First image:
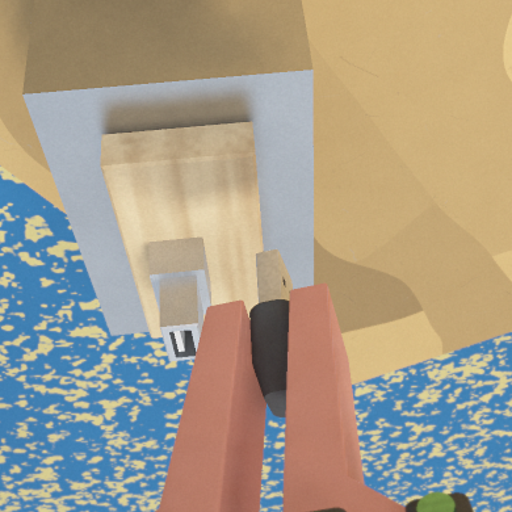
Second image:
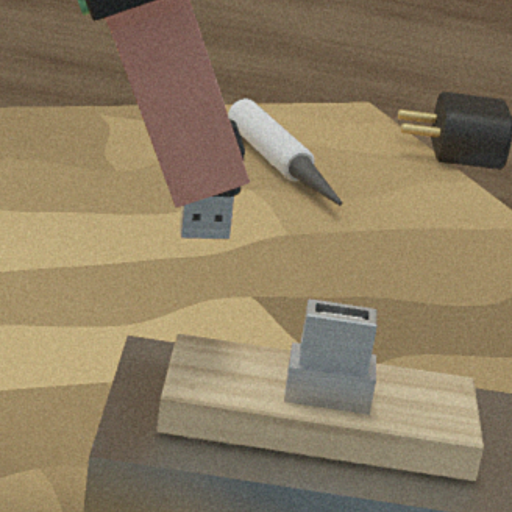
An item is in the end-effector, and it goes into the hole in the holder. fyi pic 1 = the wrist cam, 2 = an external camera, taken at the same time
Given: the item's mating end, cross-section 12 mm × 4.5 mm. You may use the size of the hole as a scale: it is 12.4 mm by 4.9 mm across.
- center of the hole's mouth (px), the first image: (183, 344)
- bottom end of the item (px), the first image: (274, 267)
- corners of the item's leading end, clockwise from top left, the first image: (255, 252), (277, 247), (292, 281), (270, 285)
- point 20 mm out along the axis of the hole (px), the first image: (185, 428)
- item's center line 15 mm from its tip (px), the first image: (279, 334)
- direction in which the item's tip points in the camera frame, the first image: [-0.09, -0.75, 0.65]
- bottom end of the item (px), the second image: (204, 235)
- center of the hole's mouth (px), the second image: (342, 311)
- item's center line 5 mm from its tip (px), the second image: (206, 216)
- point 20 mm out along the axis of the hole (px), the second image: (356, 231)
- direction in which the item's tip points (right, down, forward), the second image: [-0.09, 0.89, 0.45]
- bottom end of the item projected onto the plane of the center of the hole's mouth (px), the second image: (202, 250)
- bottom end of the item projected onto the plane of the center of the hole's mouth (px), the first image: (272, 249)

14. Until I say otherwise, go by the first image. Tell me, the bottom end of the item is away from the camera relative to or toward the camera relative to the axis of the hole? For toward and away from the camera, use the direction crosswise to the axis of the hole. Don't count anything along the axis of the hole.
toward

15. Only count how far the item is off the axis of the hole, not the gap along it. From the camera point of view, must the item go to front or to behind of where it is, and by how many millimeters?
To behind, 35 mm

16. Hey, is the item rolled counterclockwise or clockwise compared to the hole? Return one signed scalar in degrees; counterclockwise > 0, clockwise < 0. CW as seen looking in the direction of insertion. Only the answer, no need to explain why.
12

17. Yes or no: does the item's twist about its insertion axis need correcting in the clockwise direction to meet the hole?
Yes

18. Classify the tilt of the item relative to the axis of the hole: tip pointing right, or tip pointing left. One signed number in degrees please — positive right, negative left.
1

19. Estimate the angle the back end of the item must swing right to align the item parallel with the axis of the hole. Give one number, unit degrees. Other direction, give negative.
1

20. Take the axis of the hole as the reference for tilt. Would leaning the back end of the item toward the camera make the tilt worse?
Yes

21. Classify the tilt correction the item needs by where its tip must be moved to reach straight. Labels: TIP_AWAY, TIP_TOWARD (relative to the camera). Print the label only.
TIP_TOWARD
